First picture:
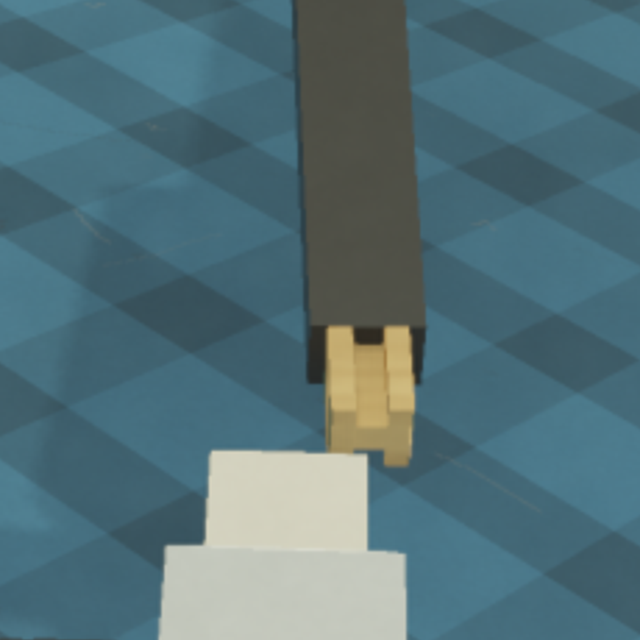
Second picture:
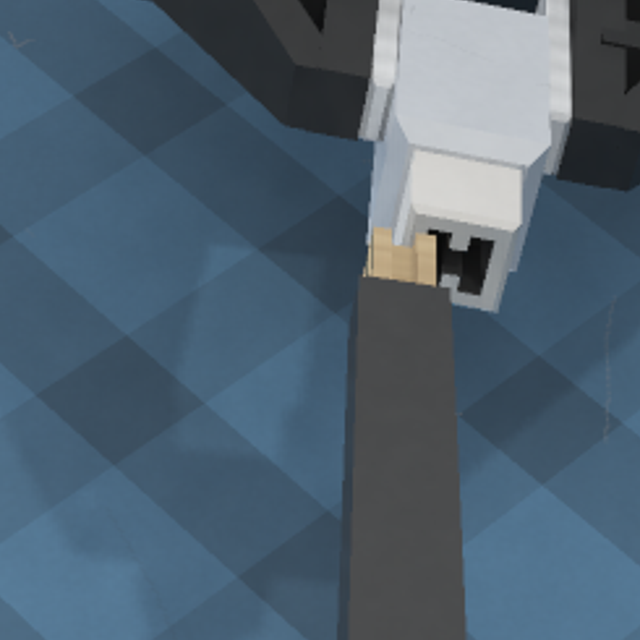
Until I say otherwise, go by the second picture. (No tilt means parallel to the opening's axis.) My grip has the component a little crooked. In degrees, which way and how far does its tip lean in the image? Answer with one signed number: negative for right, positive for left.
2°
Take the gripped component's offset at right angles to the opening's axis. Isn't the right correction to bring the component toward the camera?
No
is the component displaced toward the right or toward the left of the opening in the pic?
toward the left
